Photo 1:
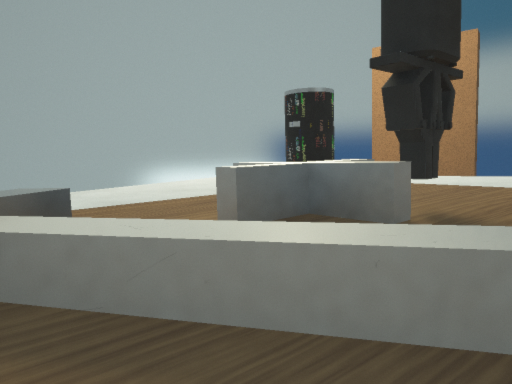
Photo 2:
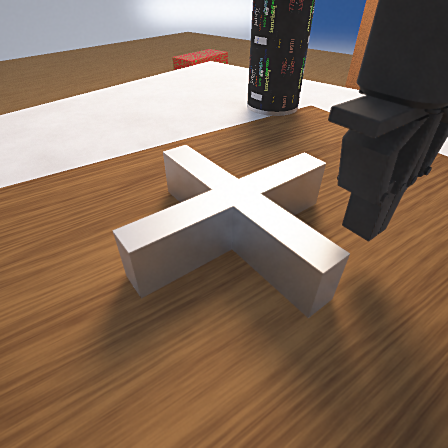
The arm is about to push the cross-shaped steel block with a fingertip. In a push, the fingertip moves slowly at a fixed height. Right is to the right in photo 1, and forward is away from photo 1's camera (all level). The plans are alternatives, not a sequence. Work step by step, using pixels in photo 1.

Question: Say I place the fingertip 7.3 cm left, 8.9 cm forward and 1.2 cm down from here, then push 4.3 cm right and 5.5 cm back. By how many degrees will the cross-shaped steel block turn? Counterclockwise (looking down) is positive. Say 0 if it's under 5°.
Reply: Center of mass: (306, 186)
Path: (297, 187) to (361, 192)
Looking along the push, its line passes 4.9 cm left of the center of mass.
Pushing on the left turns it clockwise.
Answer: -22

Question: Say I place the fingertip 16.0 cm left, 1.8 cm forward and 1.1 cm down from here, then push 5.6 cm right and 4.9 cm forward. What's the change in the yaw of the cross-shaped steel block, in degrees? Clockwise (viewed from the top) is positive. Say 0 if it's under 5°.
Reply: Center of mass: (306, 186)
Path: (189, 198) to (264, 189)
Looking along the push, its line passes 6.2 cm left of the center of mass.
Pushing on the left turns it clockwise.
Answer: 26

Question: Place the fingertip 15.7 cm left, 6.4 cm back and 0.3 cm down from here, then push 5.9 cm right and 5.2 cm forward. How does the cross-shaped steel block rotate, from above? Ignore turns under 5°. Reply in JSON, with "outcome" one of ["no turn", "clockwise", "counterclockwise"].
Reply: Center of mass: (306, 186)
Path: (167, 202) to (276, 188)
Looking along the push, its line passes 0.2 cm right of the center of mass.
That leaves almost no lever to turn it.
Answer: {"outcome": "no turn"}
